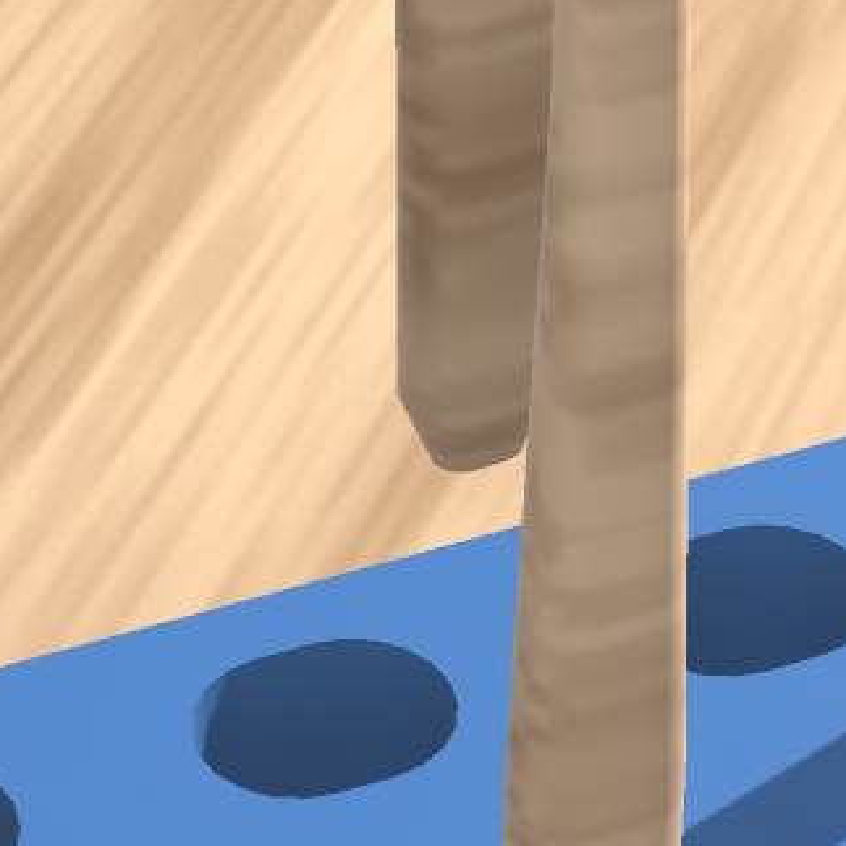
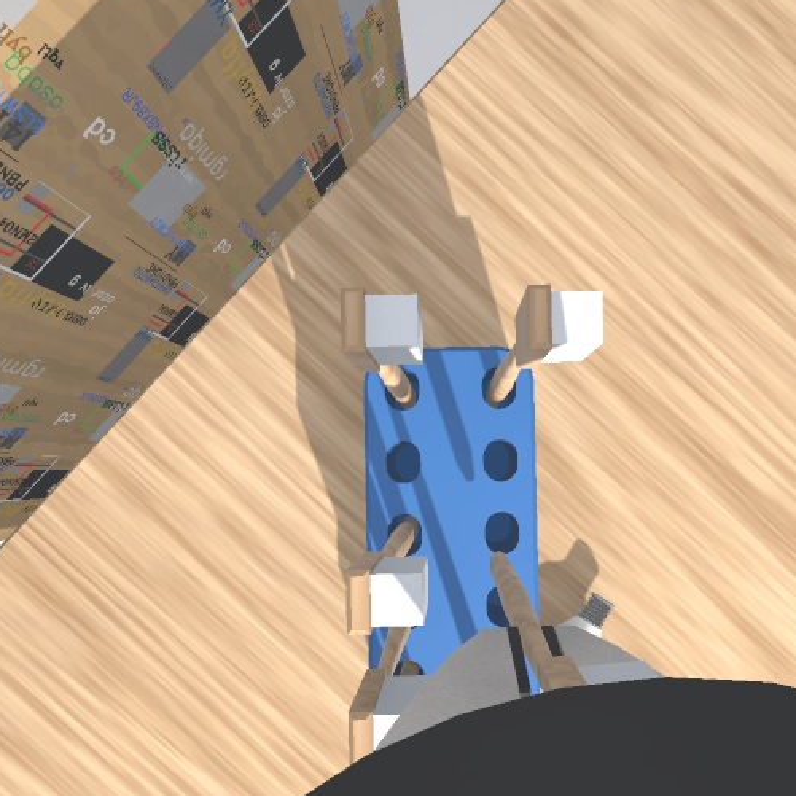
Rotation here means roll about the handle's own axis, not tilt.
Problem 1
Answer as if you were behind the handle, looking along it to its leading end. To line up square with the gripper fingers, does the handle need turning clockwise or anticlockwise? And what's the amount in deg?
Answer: 4 degrees clockwise
